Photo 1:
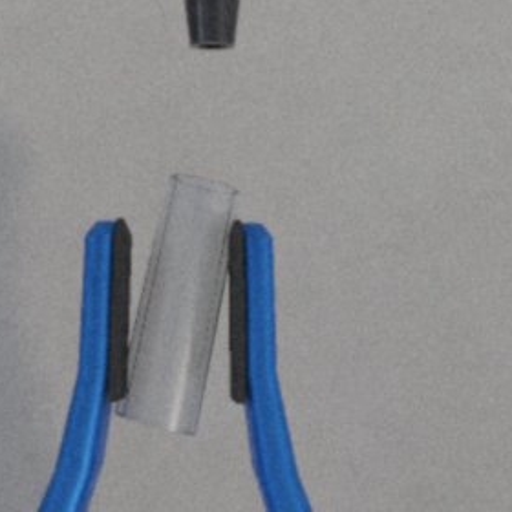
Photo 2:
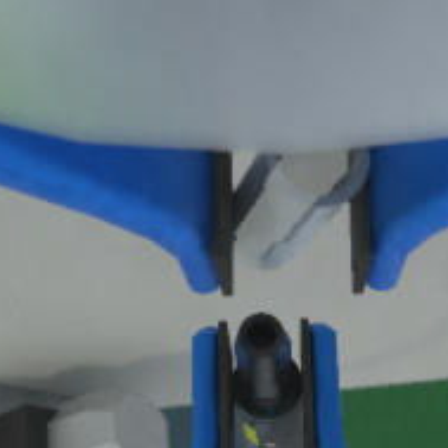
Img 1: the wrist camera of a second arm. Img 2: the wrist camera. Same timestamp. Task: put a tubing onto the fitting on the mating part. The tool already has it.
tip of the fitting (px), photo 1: (212, 46)
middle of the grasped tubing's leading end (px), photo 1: (205, 184)
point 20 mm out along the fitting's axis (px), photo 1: (212, 195)
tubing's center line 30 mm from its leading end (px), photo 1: (156, 418)
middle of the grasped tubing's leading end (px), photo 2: (262, 228)
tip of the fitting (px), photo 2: (261, 335)
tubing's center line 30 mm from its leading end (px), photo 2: (316, 157)
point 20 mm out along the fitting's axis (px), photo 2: (256, 291)
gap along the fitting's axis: 18.2 mm
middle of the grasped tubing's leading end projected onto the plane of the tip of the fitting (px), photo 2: (266, 272)
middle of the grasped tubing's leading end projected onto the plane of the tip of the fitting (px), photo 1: (205, 57)
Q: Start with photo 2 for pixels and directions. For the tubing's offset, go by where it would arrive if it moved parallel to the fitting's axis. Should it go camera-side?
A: Yes.
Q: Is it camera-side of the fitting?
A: No.
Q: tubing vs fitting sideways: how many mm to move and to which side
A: 1.6 mm, left
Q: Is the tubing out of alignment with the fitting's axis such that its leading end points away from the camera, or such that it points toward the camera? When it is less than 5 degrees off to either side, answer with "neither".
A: away
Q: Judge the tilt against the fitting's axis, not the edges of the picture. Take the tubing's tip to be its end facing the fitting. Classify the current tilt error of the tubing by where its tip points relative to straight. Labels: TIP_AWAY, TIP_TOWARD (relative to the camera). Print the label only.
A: TIP_AWAY
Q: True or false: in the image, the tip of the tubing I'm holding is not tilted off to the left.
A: False
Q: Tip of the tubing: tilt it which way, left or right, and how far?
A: 12° to the right
